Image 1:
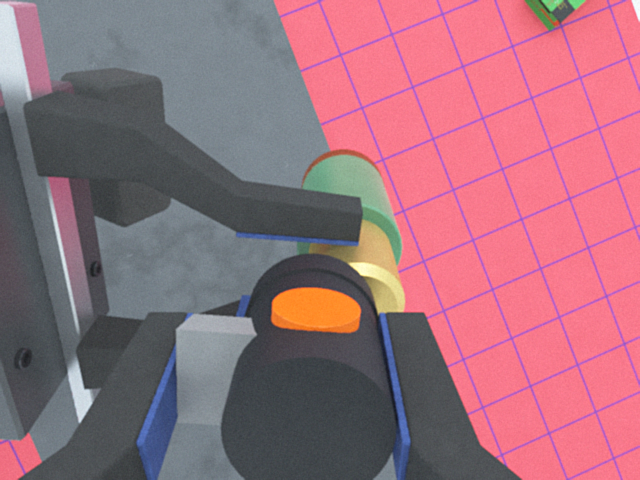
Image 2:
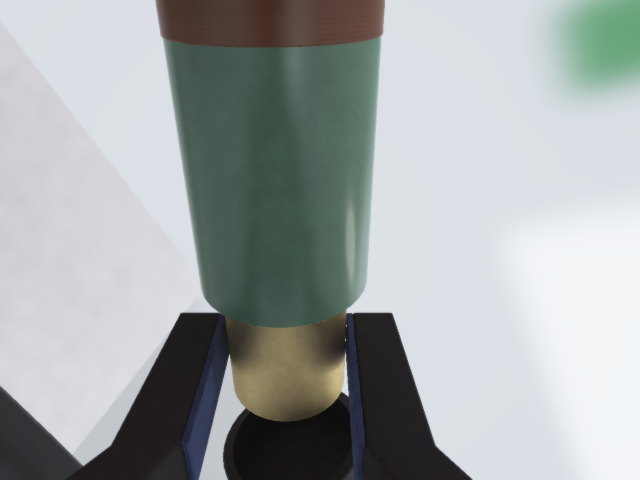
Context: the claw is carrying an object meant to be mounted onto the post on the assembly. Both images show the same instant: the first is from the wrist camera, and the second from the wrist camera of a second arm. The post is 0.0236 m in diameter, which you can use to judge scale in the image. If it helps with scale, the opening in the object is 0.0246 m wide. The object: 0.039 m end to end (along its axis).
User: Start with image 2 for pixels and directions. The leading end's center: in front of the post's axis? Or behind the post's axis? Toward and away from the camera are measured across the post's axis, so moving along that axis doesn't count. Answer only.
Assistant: In front

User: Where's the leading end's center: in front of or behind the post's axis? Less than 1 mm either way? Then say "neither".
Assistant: In front

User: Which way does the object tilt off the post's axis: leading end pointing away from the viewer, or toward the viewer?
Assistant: Away

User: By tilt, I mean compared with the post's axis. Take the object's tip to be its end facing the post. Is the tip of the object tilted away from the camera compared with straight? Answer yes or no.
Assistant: yes

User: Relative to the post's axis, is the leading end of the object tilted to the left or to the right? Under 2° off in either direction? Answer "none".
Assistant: Left

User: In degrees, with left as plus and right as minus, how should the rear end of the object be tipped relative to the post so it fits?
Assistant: +11°
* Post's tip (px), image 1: [356, 309]
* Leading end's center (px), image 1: [312, 312]
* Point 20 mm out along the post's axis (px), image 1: [363, 371]
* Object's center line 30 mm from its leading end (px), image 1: [309, 394]
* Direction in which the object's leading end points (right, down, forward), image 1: [0.00, -0.30, 0.95]
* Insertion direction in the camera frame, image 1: [0.00, -0.48, 0.88]
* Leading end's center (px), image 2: [292, 435]
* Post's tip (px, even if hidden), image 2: [289, 382]
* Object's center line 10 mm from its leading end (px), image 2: [303, 467]
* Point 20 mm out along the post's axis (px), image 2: [292, 443]
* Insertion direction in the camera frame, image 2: [0.00, -0.87, -0.49]
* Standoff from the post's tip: 3.8 mm
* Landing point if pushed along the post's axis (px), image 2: [292, 423]
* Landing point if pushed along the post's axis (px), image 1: [312, 302]

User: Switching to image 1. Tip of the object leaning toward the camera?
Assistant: No

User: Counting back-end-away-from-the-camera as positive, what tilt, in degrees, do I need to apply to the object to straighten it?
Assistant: 11 degrees
